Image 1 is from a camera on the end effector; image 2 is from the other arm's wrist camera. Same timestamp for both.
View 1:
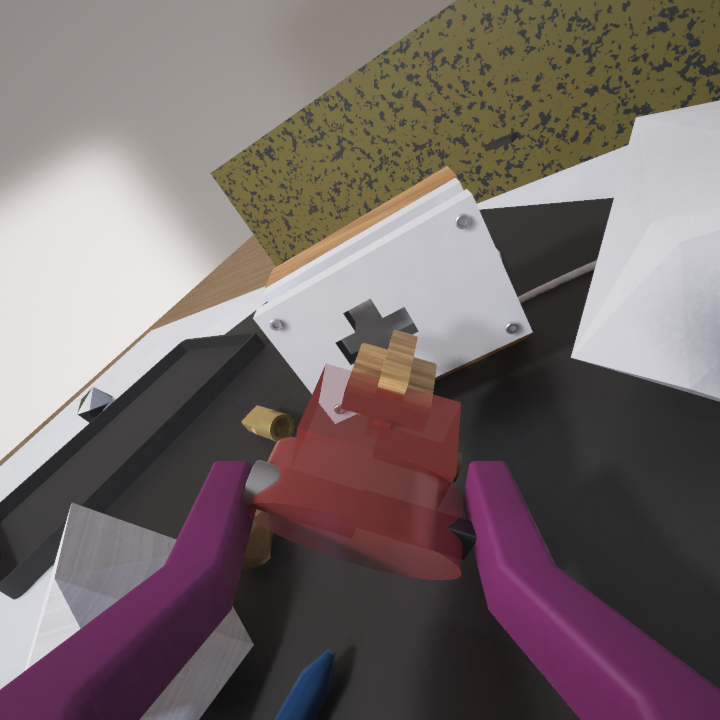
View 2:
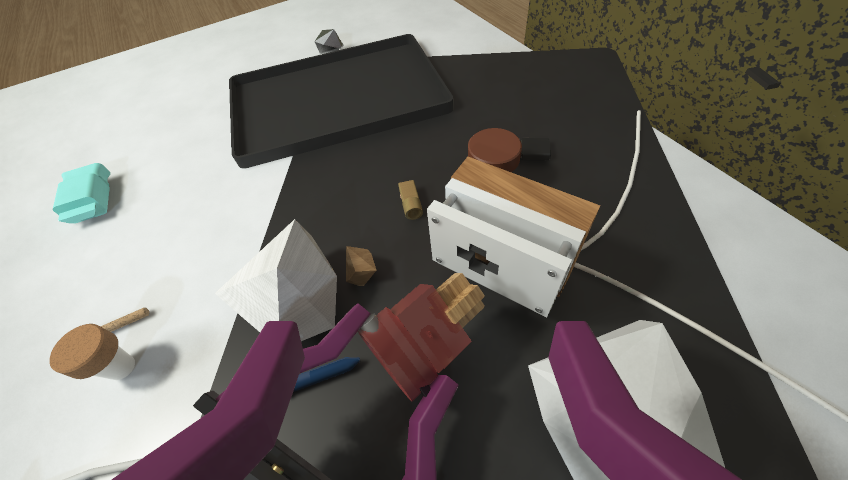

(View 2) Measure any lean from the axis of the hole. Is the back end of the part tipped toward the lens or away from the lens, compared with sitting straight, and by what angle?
Away from the lens, 4°
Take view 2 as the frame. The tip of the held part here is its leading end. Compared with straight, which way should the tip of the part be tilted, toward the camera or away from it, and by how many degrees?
Away from the camera, 4°
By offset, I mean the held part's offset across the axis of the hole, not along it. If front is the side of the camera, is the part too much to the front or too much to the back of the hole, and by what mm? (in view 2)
Too much to the back, 0.8 mm.
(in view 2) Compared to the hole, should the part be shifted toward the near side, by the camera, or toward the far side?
Toward the near side, 0.8 mm.
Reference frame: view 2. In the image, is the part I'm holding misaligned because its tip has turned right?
Yes
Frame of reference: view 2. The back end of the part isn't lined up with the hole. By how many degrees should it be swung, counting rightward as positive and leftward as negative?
+14°
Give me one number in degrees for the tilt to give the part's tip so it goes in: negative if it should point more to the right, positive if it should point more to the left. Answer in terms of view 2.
+14°
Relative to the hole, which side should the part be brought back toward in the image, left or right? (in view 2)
Left
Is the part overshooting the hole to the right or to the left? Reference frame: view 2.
right
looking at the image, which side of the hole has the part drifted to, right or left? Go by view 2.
right
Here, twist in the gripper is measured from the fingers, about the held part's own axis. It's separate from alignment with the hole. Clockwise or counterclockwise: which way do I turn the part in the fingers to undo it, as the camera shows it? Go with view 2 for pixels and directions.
counterclockwise
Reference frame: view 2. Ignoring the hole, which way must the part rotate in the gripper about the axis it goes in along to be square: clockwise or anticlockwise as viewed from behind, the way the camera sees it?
anticlockwise
